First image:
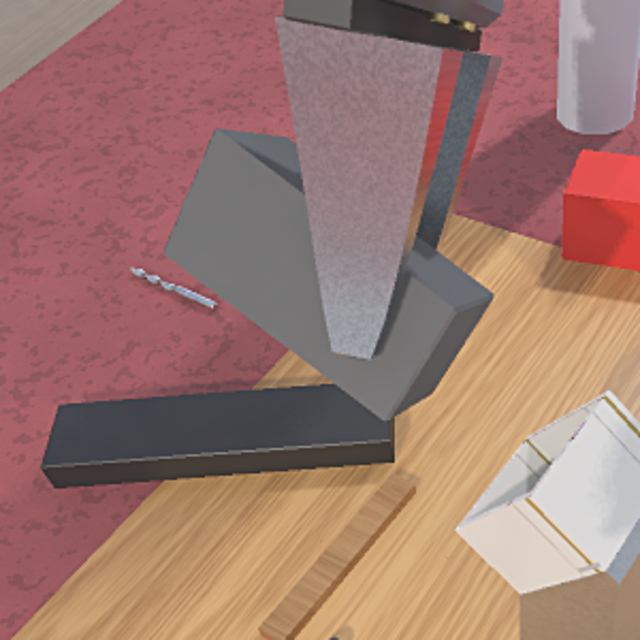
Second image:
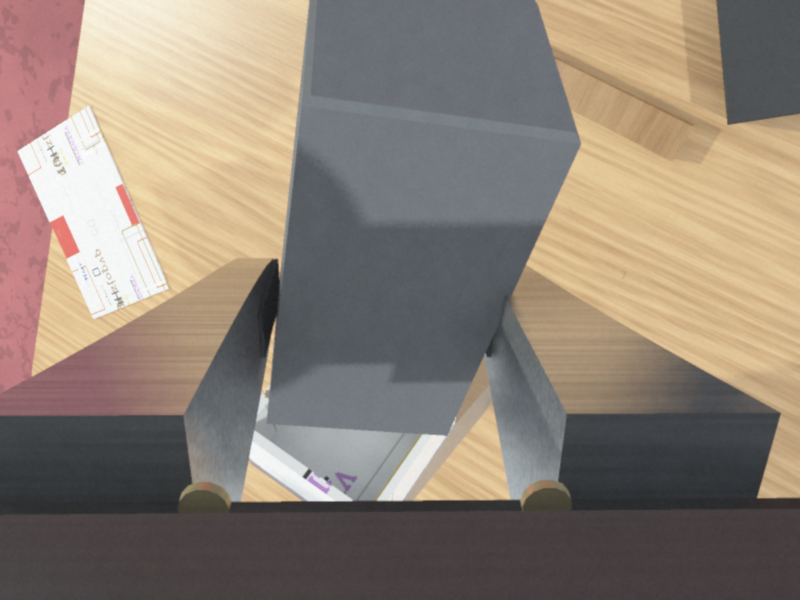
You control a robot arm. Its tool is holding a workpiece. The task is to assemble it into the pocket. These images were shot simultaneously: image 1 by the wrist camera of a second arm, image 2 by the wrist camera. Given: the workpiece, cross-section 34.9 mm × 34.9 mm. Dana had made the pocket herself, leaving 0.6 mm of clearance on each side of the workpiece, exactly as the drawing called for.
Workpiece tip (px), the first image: x=443, y=357
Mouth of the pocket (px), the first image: x=529, y=462
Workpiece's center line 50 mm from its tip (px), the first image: x=294, y=244
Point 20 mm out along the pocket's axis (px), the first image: x=479, y=410
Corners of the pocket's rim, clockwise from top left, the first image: x=527, y=439, x=599, y=399, x=531, y=490, x=463, y=522
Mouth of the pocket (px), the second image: x=350, y=408
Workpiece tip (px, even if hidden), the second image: x=357, y=358
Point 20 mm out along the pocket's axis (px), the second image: x=347, y=379
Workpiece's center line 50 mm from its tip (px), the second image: x=404, y=173
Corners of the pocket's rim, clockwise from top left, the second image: x=335, y=318, x=449, y=391, x=367, y=510, x=248, y=426
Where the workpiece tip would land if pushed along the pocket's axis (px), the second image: x=361, y=416
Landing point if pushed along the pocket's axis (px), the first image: x=536, y=453
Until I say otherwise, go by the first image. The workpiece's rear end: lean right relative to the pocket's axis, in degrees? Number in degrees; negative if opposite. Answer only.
-9
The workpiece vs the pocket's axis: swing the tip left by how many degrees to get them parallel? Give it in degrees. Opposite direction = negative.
9
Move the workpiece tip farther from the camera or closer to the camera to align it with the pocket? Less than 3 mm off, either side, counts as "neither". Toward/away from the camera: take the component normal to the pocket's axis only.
neither
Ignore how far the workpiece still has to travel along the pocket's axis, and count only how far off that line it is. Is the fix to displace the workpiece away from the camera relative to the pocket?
No
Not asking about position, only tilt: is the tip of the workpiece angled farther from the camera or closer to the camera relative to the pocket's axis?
Closer
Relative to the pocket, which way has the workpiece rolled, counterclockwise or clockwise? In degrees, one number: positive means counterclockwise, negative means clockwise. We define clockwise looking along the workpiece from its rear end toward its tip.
35
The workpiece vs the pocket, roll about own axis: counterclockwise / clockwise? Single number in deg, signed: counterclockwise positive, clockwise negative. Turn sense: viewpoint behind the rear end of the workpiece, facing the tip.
35
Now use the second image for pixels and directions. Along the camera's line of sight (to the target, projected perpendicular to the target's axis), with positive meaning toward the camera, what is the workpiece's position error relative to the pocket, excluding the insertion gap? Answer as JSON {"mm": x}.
{"mm": 2.4}
